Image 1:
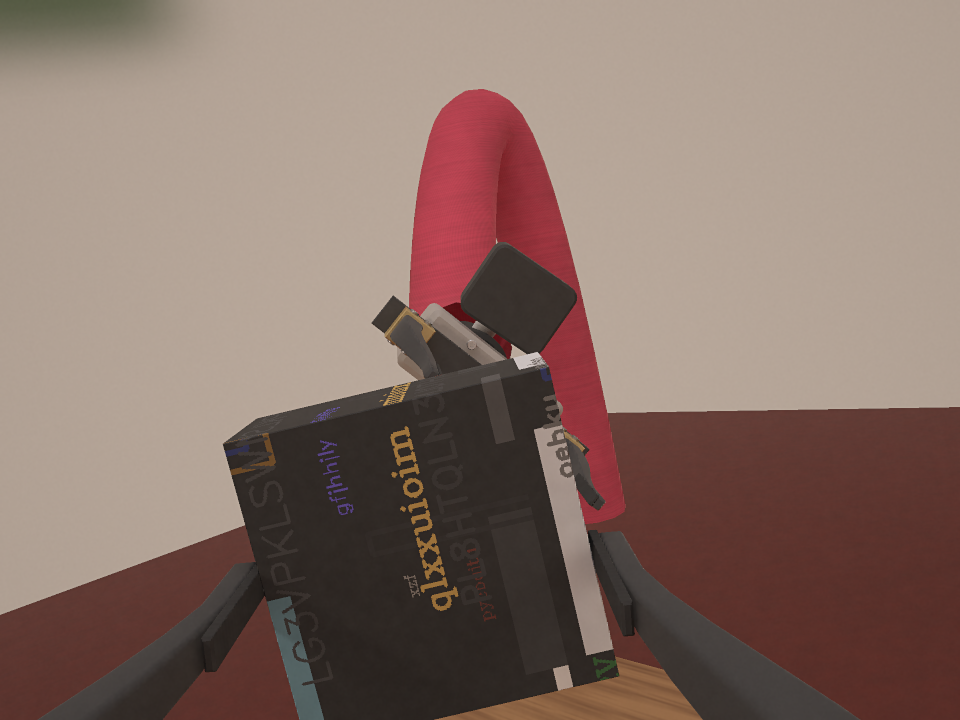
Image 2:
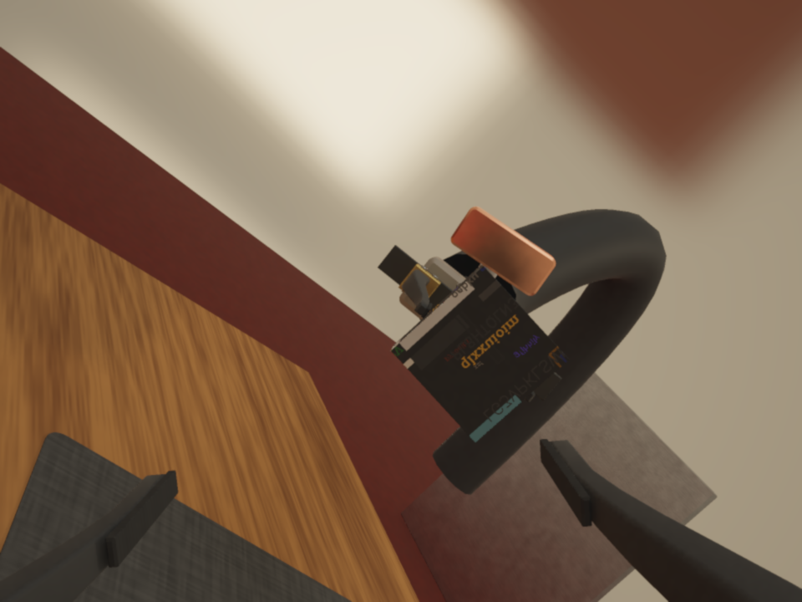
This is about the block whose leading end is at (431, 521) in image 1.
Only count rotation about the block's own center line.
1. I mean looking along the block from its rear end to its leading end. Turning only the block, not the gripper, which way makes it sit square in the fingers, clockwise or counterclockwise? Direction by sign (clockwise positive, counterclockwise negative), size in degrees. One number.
9
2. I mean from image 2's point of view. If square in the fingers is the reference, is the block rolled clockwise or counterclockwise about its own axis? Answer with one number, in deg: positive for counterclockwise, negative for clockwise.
-9
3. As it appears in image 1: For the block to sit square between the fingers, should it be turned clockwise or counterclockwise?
clockwise
